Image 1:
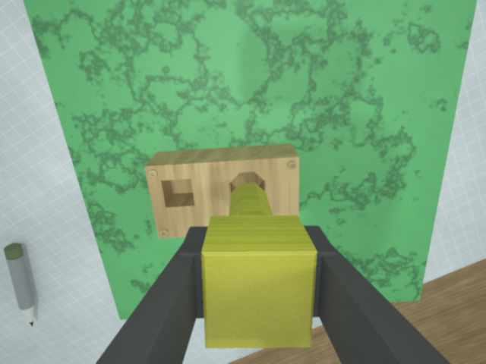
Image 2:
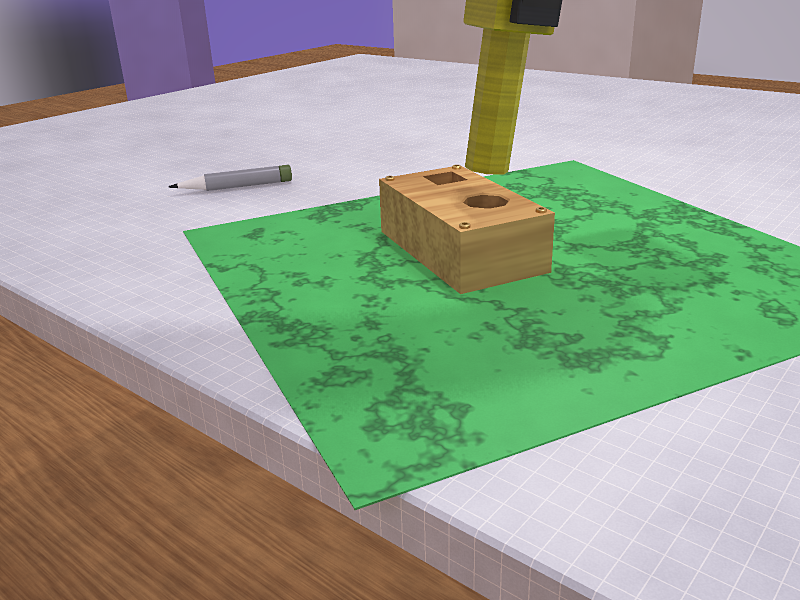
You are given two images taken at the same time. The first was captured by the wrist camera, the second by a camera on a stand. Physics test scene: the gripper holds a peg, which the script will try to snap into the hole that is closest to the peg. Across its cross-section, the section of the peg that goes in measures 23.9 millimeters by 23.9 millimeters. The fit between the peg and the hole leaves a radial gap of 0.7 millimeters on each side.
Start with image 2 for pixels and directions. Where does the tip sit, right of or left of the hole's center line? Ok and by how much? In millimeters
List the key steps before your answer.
Tip at (486, 169), hole at (485, 200)
Gap along the axis ≈ 19.0 mm
Pushed straight in, it lands at (485, 200)
Its miss has a component of 0.3 px right
Scale that way ≈ 1.69 px/mm
Offset = 0.3 / 1.69 = 0.2 mm
Final answer: right, 0.2 mm
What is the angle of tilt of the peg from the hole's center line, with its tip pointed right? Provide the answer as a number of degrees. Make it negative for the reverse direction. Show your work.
Tip at (486, 169)
50 mm back along its center line: (499, 81)
If it were straight, that would be at (488, 81)
The difference has a component of 11.4 px right
At about 1.81 px/mm, that's 11.4 / 1.81 = 6.3 mm
Its rear end leans asin(6.3 / 50) = 7° that way, so its tip points left
Final answer: -7
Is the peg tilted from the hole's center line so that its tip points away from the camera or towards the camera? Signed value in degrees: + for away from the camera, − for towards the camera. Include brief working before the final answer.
If it were straight, the peg would be seen about 73° from end-on
It's seen about 77° from end-on
Its rear end leans 77 - 73 = 4° away from the camera, so its tip points towards the camera
Final answer: -4
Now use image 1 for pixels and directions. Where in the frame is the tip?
(248, 200)
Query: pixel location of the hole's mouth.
(247, 189)
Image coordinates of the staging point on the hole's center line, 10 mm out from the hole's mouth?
(248, 194)
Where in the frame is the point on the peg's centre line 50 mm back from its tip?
(251, 228)
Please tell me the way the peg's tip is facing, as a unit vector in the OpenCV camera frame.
[-0.01, -0.24, 0.97]
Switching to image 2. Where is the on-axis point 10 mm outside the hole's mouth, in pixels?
(485, 184)
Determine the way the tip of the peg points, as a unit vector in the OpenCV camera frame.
[-0.10, 0.91, 0.40]
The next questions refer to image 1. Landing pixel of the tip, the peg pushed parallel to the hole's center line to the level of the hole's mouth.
(247, 188)
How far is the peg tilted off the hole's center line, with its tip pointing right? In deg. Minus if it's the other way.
-1
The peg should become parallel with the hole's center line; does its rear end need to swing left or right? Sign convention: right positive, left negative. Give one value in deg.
-1
